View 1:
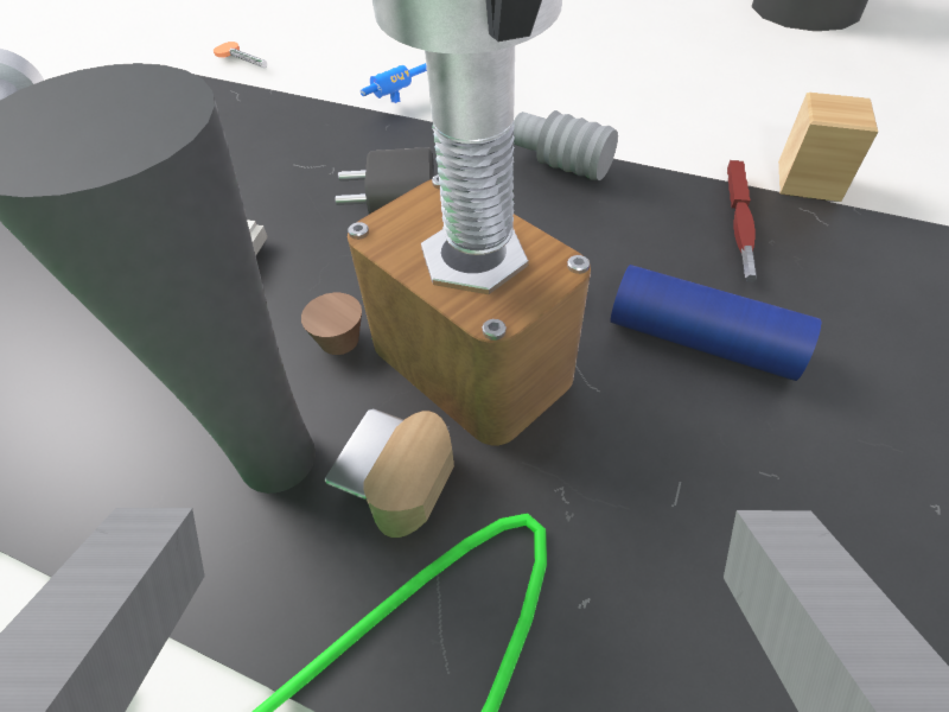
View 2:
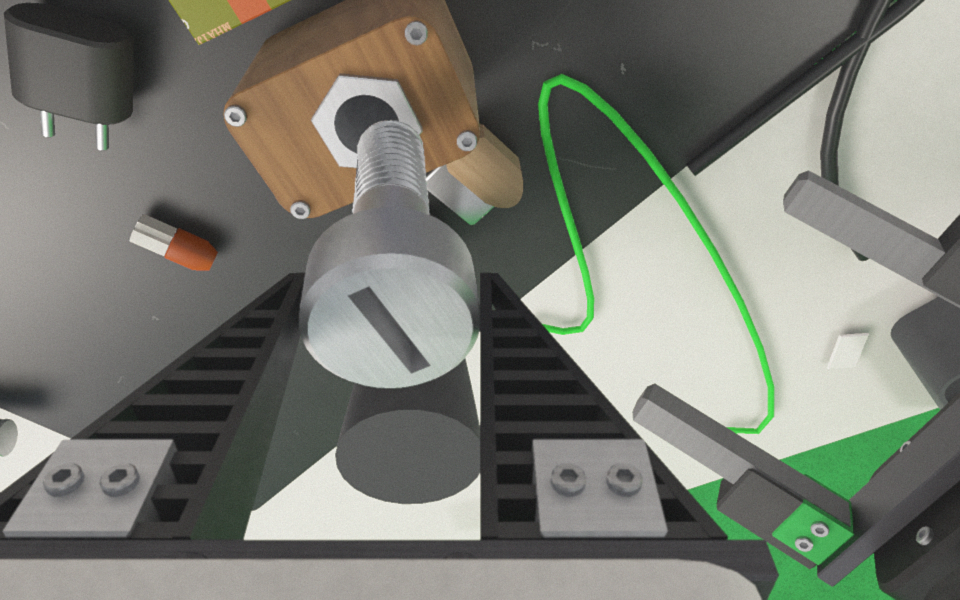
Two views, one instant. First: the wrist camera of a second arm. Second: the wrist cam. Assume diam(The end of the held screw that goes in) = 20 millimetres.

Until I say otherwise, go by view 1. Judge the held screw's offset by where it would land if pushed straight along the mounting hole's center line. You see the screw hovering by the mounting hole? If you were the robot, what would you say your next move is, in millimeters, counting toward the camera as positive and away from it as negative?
-8.0 mm
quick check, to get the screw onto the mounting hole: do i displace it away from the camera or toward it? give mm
away from the camera, 8.0 mm
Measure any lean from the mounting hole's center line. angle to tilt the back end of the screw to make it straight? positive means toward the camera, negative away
-3°
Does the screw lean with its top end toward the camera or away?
toward
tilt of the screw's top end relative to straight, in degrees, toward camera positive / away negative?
+3°
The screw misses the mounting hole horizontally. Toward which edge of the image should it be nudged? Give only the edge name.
left
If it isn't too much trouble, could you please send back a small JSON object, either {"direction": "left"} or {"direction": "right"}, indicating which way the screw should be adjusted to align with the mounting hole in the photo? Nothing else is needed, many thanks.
{"direction": "left"}
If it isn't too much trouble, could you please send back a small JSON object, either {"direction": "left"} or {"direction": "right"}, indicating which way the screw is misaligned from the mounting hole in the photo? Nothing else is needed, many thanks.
{"direction": "right"}
